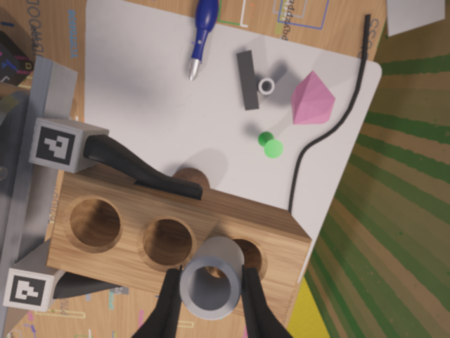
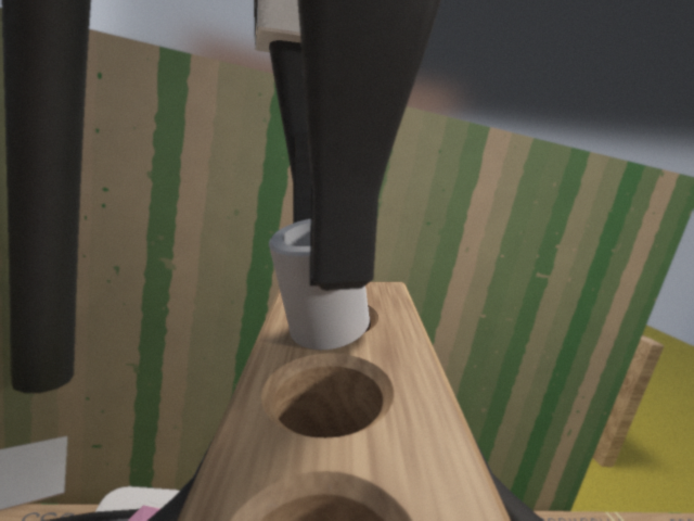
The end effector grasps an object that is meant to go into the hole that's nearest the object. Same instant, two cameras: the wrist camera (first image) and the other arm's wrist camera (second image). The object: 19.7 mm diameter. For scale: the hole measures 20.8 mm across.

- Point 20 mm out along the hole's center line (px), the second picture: [331, 244]

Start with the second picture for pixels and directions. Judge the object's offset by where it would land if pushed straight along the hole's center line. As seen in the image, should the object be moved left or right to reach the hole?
Right

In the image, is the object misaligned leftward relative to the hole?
Yes
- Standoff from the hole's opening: 2.1 mm
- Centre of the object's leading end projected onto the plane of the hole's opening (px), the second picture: [329, 330]

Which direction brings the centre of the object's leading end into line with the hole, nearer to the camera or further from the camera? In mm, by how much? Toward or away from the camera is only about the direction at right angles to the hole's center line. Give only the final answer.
Further, 8.0 mm
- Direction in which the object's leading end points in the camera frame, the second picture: [0.12, 0.89, 0.45]
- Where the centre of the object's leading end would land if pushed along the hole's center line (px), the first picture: [220, 258]
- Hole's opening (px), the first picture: [238, 264]
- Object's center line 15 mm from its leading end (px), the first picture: [213, 276]
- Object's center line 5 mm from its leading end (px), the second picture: [326, 305]
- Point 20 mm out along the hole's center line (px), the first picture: [241, 296]
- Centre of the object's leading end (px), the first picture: [219, 260]
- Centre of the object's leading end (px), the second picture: [329, 322]
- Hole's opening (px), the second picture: [332, 316]

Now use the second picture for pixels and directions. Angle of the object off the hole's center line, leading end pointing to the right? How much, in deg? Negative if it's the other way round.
+7.4

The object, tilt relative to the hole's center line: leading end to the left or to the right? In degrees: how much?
Right, 7.4°

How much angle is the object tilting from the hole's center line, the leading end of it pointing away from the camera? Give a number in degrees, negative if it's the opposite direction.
+9.1

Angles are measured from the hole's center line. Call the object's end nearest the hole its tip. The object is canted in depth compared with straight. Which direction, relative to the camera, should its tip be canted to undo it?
Toward the camera

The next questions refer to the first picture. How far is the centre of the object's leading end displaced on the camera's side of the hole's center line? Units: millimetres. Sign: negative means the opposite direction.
+3.1

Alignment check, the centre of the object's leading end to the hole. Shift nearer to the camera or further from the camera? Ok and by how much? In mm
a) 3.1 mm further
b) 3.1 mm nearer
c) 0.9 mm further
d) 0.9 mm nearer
a
